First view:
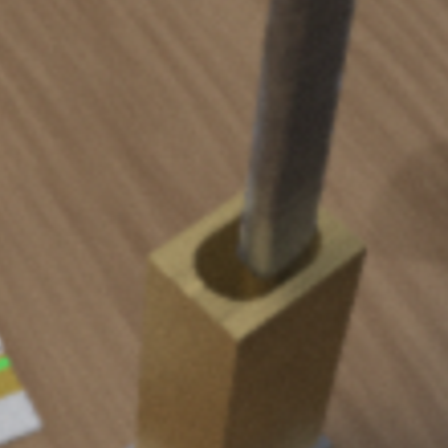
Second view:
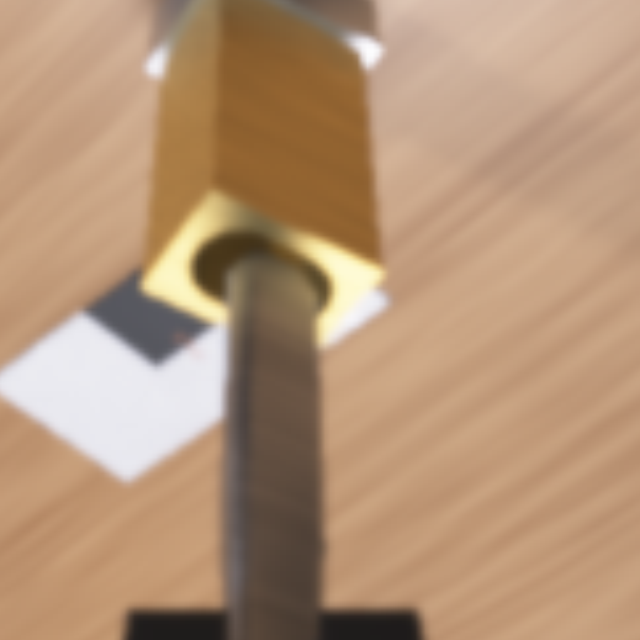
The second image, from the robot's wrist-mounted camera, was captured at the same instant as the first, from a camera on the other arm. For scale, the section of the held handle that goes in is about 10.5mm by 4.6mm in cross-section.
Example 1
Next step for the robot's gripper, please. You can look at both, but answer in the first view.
It's lined up and straight, so slide it straight in.
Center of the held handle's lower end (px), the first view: [273, 261]
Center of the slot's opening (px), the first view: [258, 250]
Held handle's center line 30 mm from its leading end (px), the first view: [302, 75]
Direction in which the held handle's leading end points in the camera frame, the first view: [0.03, 0.55, 0.84]
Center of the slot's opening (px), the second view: [261, 280]
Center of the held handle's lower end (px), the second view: [273, 267]
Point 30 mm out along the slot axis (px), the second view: [261, 486]
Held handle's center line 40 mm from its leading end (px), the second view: [272, 557]
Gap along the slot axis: 0.3 mm
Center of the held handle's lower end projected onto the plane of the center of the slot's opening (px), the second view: [273, 265]
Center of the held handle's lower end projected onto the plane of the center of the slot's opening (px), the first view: [273, 263]
